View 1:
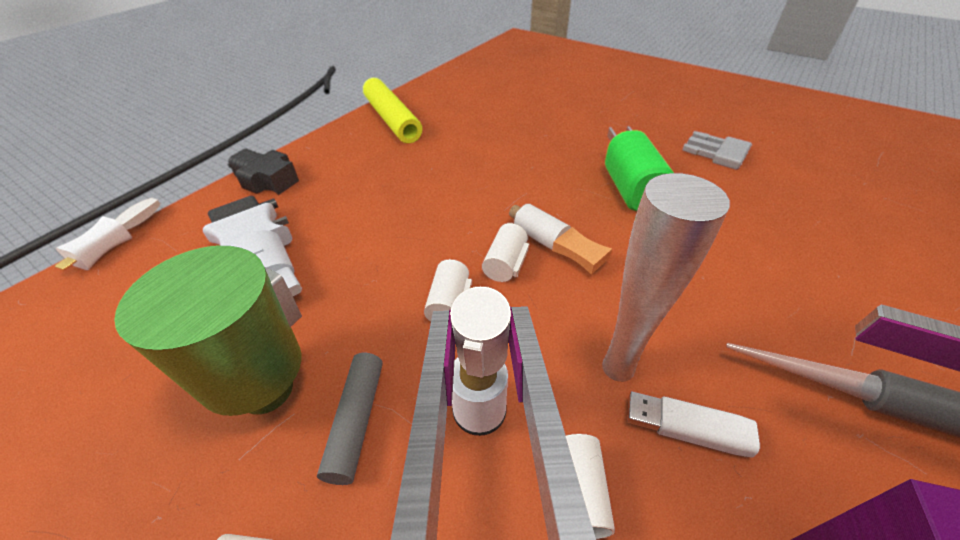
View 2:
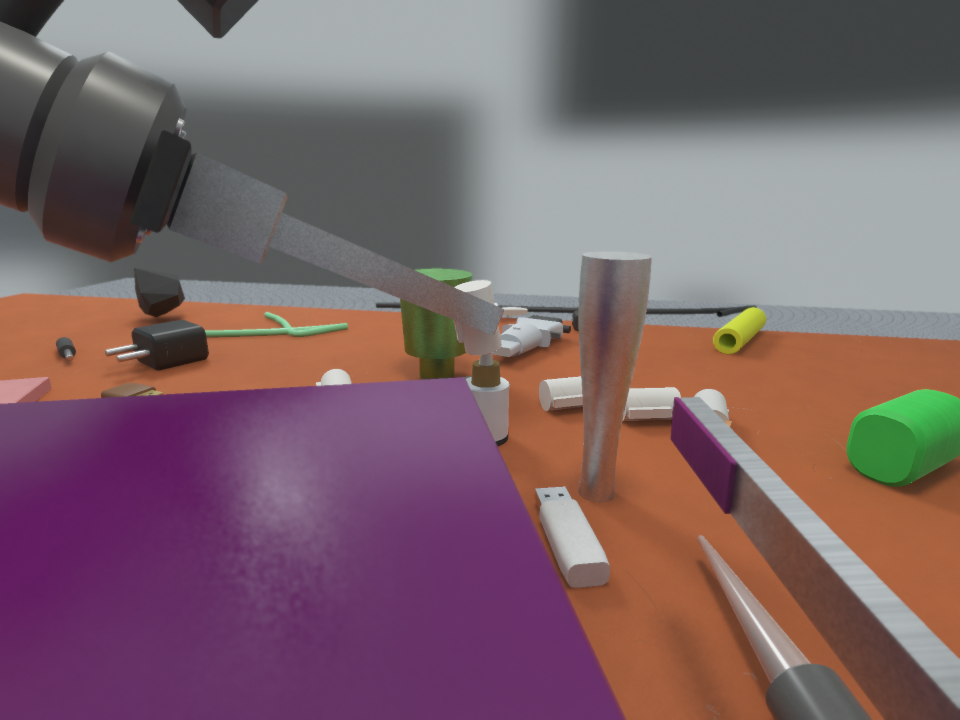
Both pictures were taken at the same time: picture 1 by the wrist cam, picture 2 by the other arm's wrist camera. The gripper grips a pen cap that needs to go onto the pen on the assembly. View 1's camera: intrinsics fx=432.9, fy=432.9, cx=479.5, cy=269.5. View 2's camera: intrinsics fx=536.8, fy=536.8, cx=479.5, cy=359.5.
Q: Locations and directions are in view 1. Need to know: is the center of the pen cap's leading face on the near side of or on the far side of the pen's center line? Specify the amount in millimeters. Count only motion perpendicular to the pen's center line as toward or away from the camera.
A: near side, 2.2 mm
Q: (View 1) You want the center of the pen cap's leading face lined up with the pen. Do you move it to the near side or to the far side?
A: far side
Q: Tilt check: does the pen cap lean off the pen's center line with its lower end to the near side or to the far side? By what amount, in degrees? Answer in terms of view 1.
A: far side, 11°
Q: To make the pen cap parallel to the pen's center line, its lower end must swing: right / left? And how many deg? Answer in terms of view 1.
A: left, 1°
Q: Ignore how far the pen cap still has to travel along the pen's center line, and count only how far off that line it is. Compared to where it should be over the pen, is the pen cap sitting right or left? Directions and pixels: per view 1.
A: right
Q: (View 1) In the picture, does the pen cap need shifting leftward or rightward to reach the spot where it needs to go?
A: It needs shifting leftward.
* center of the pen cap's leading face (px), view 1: [482, 352]
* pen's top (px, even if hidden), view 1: [477, 350]
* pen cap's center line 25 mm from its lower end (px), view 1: [480, 319]
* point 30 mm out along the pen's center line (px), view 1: [475, 291]
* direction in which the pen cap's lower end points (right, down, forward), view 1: [0.02, 0.54, 0.84]
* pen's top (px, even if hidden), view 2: [486, 350]
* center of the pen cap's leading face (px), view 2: [483, 348]
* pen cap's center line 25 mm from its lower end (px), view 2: [473, 295]
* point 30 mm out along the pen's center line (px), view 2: [487, 285]
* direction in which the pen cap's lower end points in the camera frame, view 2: [0.18, 0.91, 0.38]
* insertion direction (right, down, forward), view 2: [-0.01, 0.95, 0.31]
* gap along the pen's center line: 1.8 mm
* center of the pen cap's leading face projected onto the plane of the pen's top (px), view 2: [483, 352]
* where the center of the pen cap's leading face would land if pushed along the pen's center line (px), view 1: [482, 355]
